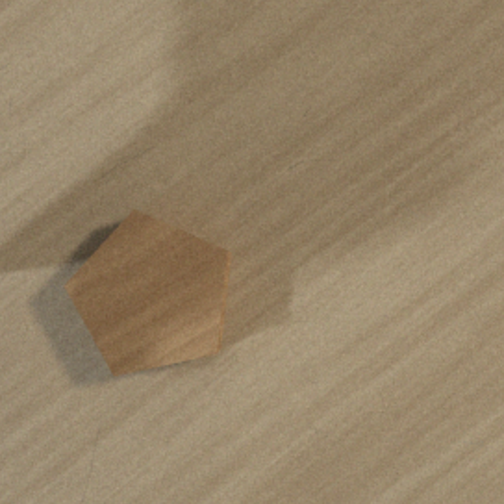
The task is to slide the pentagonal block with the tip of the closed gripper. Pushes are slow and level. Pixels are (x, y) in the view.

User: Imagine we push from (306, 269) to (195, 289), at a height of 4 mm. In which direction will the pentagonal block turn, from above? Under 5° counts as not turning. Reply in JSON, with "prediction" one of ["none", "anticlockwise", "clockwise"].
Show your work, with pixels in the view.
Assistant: In the view, it goes mostly left.
The center of mass is at (155, 294).
The push's line passes through the center of mass.
Pushing left, through the center of mass, slides it with almost no turn.
Answer: {"prediction": "none"}
